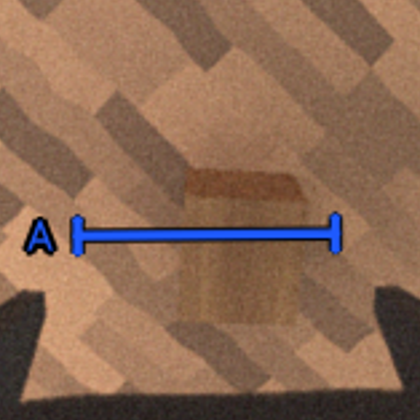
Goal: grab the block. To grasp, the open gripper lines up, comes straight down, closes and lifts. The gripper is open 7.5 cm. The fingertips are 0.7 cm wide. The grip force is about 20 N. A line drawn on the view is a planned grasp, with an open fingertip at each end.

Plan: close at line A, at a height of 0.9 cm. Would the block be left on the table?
No.
